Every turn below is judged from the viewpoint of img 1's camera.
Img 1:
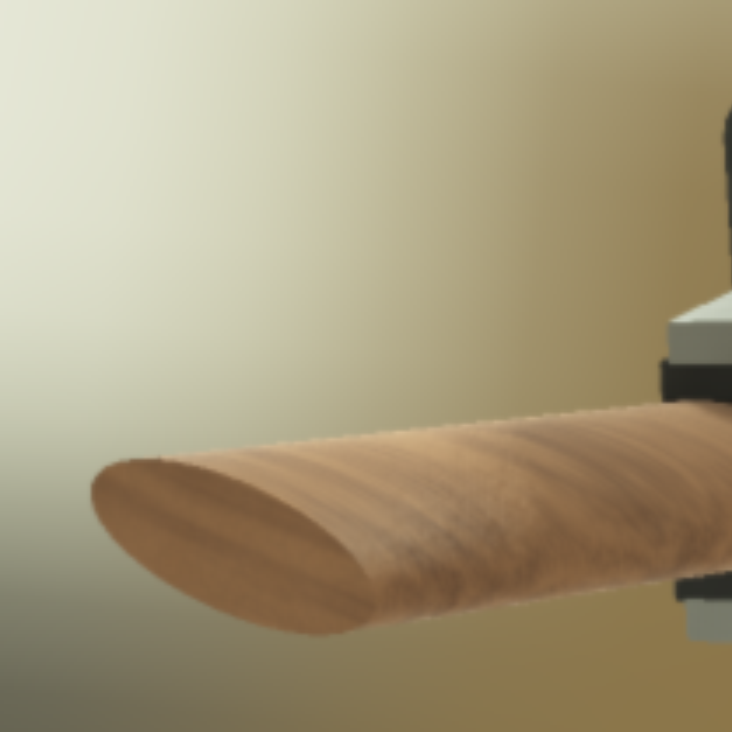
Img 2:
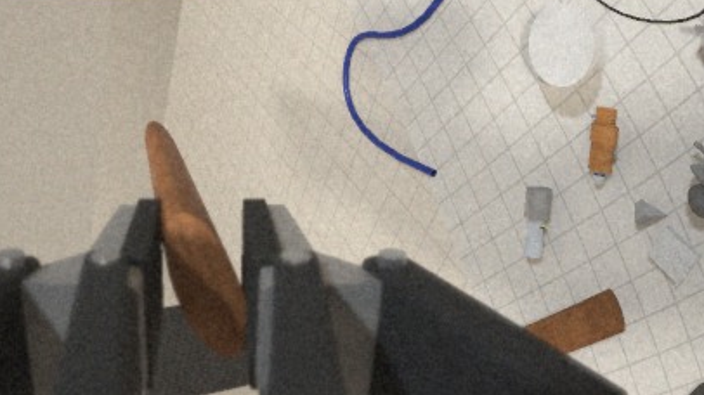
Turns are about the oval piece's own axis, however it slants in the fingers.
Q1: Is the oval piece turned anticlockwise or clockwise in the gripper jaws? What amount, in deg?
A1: 20° clockwise

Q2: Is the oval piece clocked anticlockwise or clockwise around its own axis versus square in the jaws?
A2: clockwise
